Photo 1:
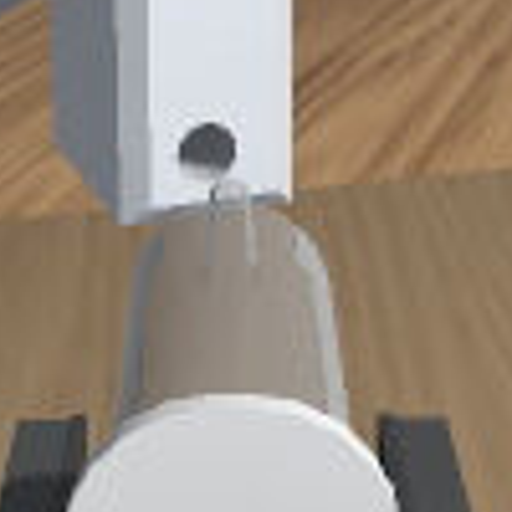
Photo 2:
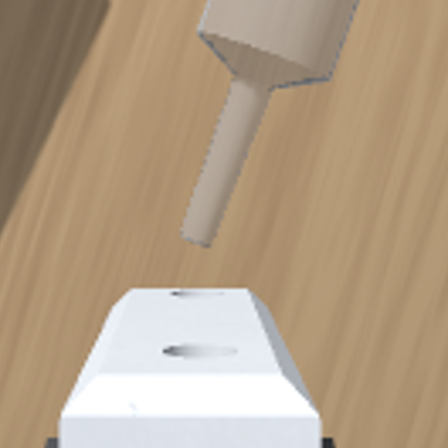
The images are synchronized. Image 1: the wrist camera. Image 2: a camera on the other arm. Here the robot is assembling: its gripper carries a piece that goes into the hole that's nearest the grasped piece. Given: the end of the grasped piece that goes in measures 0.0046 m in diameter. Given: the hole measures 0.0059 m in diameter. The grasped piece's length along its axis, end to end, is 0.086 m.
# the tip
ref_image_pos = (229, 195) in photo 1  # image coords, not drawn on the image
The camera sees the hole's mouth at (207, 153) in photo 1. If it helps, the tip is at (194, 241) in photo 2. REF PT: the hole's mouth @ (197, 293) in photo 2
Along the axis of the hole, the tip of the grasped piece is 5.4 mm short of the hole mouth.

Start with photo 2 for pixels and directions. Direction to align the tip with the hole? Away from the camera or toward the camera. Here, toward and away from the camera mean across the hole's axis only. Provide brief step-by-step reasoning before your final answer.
Photo 2: tip at (194, 241), hole at (197, 293)
Photo 1: tip at (229, 195), hole at (207, 153)
Let g be the gap along the axis, d the offset away from photo 2's camera, and s the offset to the right in photo 2
s ≈ -0.3 mm
In photo 2 it looks 5.6 mm out along the axis: 0.99 g + 0.13 d = 5.6
In photo 1 it looks 1.4 mm across the axis (down is positive): 0.68 d + 0.73 s = 1.4
Solving: g = 5.3 mm, d = 2.4 mm
=> Toward

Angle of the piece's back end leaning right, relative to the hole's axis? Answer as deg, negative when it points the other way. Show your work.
Tip at (194, 241)
20 mm back along its center line: (257, 72)
If it were straight, that would be at (194, 61)
The difference has a component of 62.2 px right
At about 8.99 px/mm, that's 62.2 / 8.99 = 6.9 mm
Its back end leans asin(6.9 / 20) = 20° that way, so its tip points left
=> +20
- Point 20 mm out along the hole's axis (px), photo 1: (287, 230)
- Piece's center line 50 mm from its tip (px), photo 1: (232, 481)
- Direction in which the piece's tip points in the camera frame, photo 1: [0.01, -0.19, 0.98]
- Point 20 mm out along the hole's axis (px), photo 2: (197, 109)
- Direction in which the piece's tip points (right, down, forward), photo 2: [-0.35, 0.94, -0.03]
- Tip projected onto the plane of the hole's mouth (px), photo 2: (194, 290)
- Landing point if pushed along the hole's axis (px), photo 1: (209, 176)
